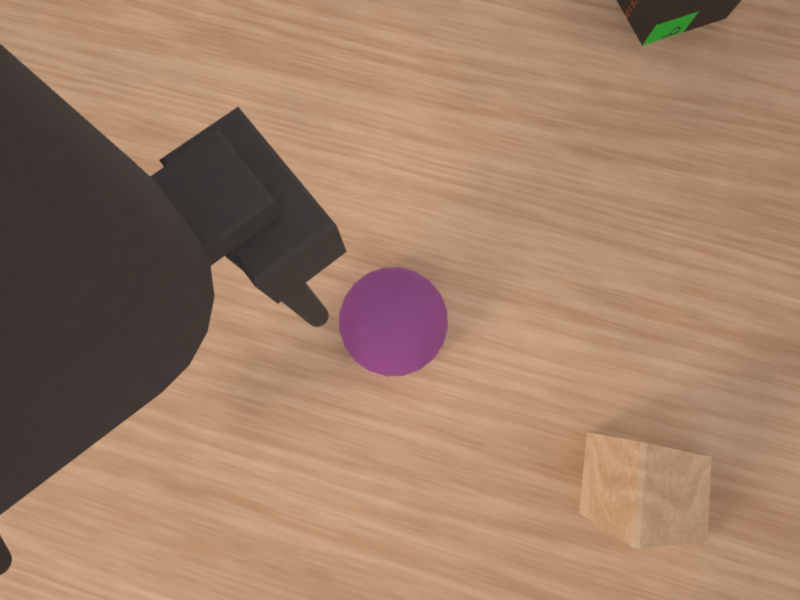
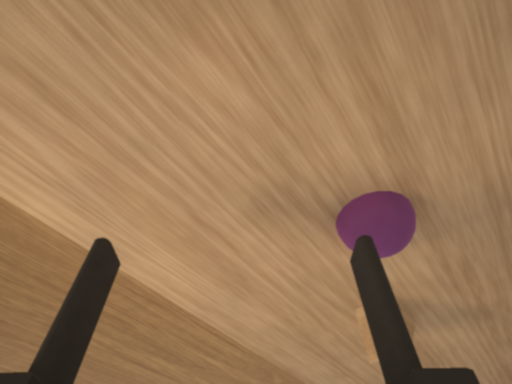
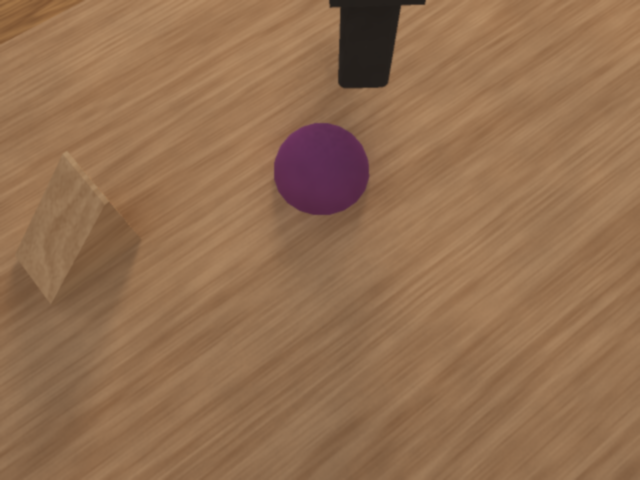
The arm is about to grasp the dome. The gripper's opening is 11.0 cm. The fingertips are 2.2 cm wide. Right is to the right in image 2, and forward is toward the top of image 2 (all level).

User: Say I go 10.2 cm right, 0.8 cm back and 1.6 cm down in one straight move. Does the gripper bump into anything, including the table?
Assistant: No.
